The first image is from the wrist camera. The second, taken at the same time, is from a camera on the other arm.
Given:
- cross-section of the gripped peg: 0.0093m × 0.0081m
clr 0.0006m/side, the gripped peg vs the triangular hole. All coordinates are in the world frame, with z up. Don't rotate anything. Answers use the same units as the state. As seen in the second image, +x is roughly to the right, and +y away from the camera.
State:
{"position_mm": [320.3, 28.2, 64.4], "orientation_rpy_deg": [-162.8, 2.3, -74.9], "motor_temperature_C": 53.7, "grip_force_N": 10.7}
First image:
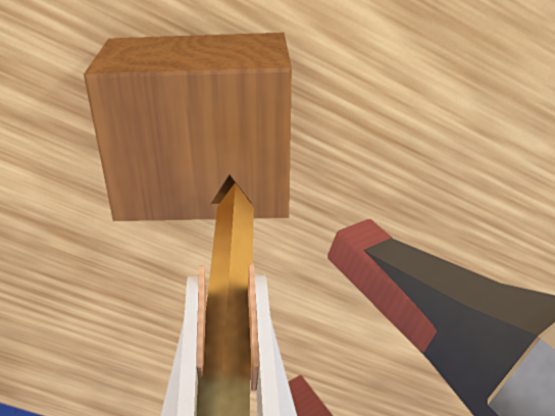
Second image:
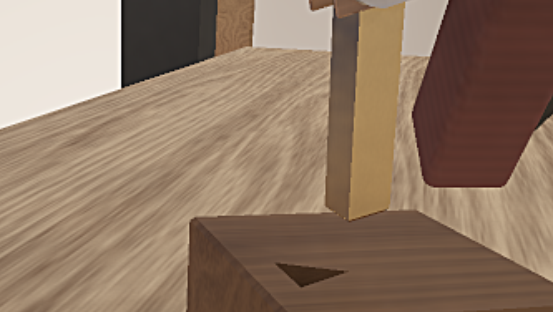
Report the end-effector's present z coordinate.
64.4 mm
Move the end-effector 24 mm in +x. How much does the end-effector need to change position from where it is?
[24.0, 0.0, 0.0]
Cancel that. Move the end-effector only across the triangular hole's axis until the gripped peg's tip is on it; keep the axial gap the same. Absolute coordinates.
[314.7, 28.3, 64.4]
